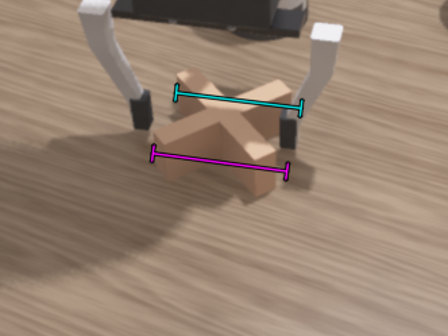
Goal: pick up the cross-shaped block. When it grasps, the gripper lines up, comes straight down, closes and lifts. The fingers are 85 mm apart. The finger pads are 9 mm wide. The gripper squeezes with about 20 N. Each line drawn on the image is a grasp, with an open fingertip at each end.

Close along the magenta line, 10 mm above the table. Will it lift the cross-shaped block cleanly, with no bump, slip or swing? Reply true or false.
true
